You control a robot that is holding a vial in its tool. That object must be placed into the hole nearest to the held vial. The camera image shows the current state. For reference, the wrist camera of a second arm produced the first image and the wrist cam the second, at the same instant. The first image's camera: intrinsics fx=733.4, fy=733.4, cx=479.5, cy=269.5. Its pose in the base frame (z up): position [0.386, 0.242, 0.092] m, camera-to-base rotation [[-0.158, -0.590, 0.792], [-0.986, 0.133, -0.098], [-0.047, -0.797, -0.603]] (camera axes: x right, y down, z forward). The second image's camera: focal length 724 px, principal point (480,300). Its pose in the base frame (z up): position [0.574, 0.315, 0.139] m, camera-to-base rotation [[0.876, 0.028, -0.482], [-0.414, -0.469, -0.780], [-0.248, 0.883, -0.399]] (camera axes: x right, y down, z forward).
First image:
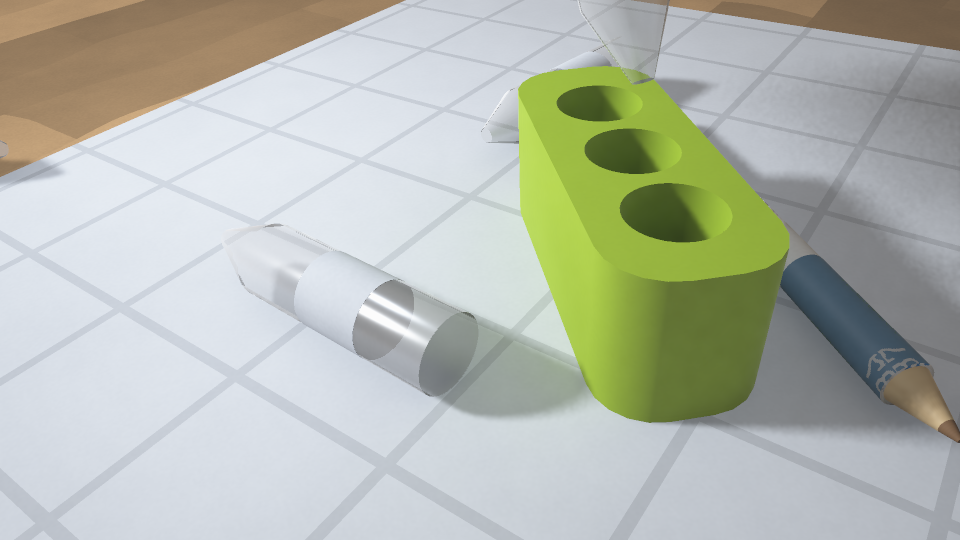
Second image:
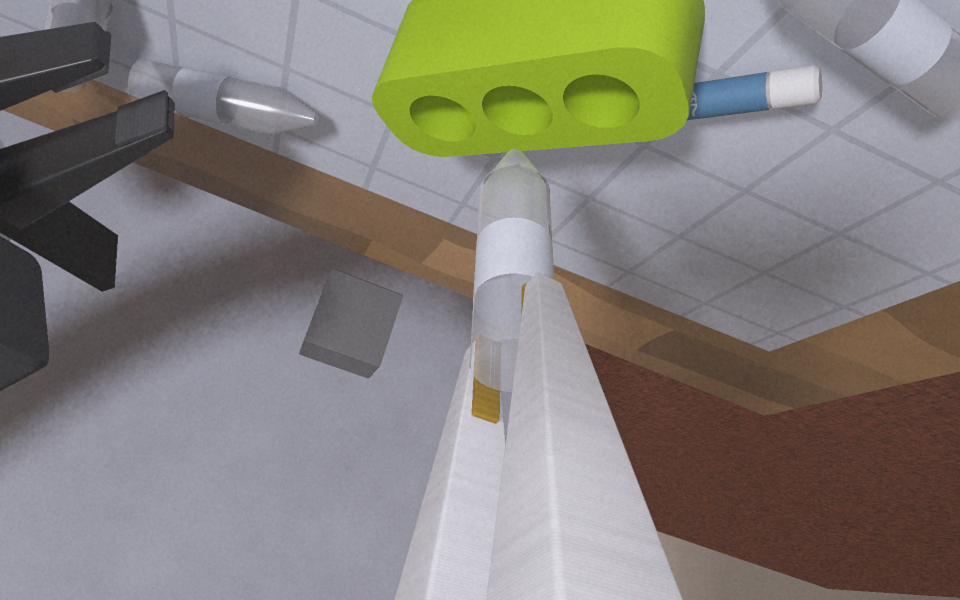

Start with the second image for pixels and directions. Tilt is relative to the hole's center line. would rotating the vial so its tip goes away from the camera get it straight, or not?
no
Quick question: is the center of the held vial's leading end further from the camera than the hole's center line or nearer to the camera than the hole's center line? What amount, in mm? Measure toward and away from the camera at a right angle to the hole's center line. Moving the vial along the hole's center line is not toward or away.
0.3 mm further
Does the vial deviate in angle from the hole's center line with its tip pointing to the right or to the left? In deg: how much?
9.1° left
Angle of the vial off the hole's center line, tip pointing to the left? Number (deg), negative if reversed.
9.1
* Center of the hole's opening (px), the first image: (632,150)
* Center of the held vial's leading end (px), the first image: (643,81)
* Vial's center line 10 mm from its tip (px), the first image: (630,22)
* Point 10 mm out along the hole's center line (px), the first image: (637,97)
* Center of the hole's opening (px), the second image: (517,111)
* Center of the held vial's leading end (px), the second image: (515,155)
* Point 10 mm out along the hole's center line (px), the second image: (507,145)
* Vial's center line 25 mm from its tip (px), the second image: (514,229)
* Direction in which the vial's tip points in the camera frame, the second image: [0.04, -0.74, 0.67]
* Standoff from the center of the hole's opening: 12.0 mm
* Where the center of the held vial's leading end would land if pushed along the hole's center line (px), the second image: (526,115)
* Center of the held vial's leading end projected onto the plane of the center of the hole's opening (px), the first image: (637,144)
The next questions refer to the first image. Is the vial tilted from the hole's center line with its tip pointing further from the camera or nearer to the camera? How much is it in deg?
13.5° nearer
